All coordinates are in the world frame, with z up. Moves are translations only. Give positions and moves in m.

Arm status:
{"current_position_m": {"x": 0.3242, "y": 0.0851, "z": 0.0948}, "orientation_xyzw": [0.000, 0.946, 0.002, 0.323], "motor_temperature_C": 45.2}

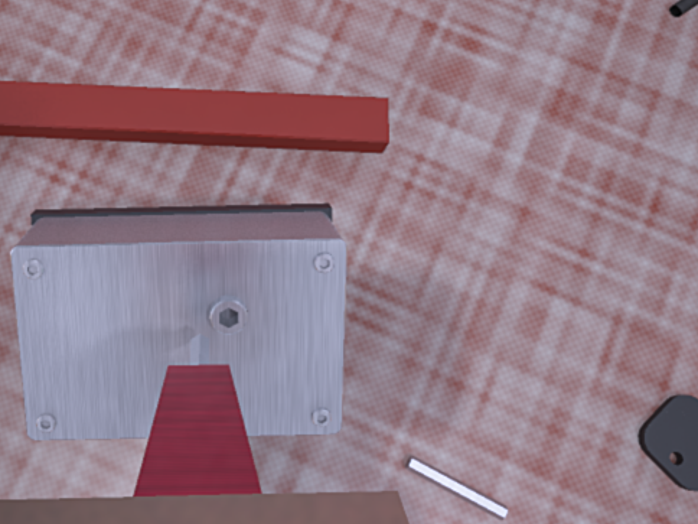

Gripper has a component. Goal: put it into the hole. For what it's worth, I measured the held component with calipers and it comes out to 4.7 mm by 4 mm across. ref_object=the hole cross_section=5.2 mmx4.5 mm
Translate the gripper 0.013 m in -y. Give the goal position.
{"x": 0.3242, "y": 0.0721, "z": 0.0948}
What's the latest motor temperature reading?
45.2 C
